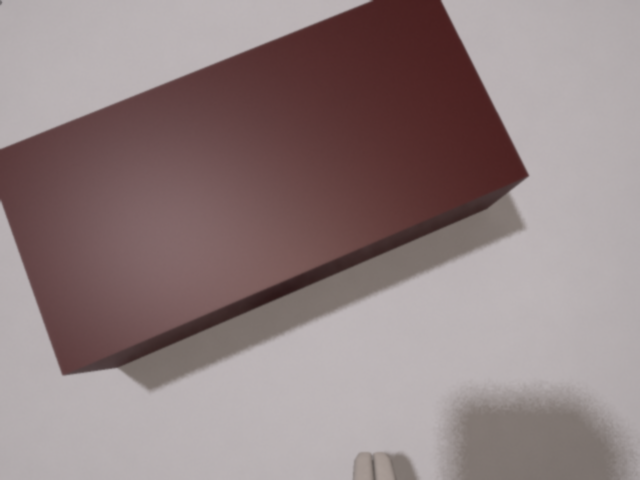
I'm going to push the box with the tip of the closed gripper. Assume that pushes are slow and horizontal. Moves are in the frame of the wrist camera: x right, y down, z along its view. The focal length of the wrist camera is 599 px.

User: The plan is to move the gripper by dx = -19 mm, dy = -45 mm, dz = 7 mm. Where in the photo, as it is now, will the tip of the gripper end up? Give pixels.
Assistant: [277, 221]

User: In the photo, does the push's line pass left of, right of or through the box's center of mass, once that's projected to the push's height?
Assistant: Through it

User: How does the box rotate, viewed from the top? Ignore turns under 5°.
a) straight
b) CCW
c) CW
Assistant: a

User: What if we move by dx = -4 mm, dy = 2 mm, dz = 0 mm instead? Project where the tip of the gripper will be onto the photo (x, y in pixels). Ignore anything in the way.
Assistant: [353, 470]

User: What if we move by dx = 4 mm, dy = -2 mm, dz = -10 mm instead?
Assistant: [397, 469]
